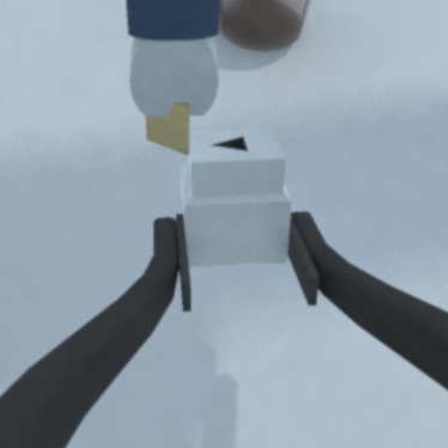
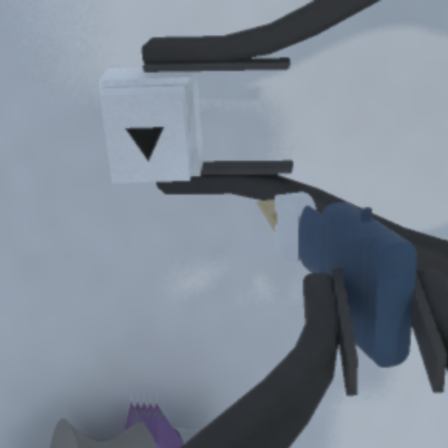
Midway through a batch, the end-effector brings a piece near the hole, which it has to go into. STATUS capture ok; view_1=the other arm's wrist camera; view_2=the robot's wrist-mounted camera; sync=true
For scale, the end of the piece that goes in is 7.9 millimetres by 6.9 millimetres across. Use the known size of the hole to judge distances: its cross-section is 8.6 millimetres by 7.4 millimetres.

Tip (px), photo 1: [174, 140]
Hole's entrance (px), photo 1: [233, 144]
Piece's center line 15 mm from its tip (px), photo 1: [173, 58]
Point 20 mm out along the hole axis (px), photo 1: [235, 41]
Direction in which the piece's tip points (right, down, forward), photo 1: [0.00, 0.56, 0.83]
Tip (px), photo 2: [273, 209]
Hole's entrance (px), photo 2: [145, 139]
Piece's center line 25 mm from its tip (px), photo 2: [319, 246]
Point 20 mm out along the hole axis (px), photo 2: [133, 164]
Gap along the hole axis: 12 mm
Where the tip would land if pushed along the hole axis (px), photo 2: [272, 193]
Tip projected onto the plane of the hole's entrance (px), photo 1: [176, 204]

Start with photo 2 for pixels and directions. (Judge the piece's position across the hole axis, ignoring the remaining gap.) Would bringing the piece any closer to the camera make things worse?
No

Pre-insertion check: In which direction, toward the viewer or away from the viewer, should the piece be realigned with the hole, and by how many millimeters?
Toward the viewer, 5 mm

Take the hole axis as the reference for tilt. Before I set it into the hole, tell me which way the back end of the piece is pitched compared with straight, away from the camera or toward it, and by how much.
Toward the camera by 6.6°

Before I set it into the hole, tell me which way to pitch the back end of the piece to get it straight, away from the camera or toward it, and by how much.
Away from the camera by 6.6°

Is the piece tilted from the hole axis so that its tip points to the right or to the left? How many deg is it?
Left, 19.3 degrees

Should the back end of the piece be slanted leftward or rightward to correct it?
It should be slanted leftward.

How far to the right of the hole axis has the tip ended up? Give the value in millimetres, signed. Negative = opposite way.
+29

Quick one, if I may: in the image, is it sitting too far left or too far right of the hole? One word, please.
right
